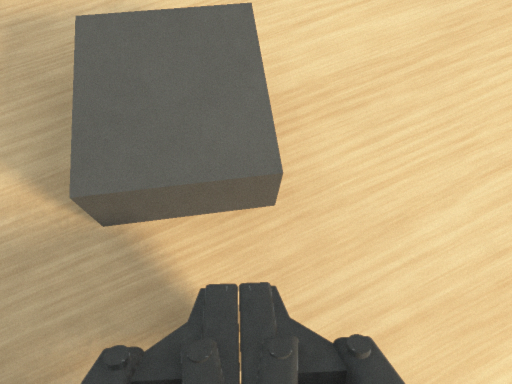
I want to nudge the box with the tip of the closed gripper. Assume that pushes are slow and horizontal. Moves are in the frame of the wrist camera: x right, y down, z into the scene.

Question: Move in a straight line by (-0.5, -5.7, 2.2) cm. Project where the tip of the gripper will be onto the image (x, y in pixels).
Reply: (227, 115)

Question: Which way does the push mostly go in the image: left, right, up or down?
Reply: up

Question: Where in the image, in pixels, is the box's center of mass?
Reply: (178, 113)

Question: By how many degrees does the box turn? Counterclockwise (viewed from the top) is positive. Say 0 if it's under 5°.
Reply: 17

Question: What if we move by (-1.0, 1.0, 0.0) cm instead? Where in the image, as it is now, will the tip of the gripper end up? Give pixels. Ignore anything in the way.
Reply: (198, 363)

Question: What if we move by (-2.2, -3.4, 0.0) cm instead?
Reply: (150, 189)

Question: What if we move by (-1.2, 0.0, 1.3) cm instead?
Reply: (200, 307)
